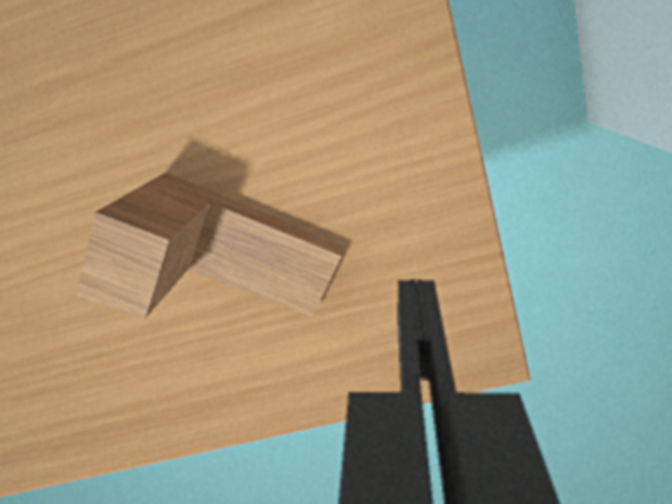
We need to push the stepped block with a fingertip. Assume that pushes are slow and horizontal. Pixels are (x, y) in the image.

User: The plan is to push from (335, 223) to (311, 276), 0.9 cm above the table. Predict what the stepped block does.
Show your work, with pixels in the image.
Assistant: In the image, it goes mostly down.
The center of mass is at (199, 246). Projected to the push's height, it's at (209, 235).
The push's line passes right of the center of mass.
Pushing down, right of the center of mass, turns it clockwise.
Answer: It slides, and turns clockwise by about 20° (seen from above).
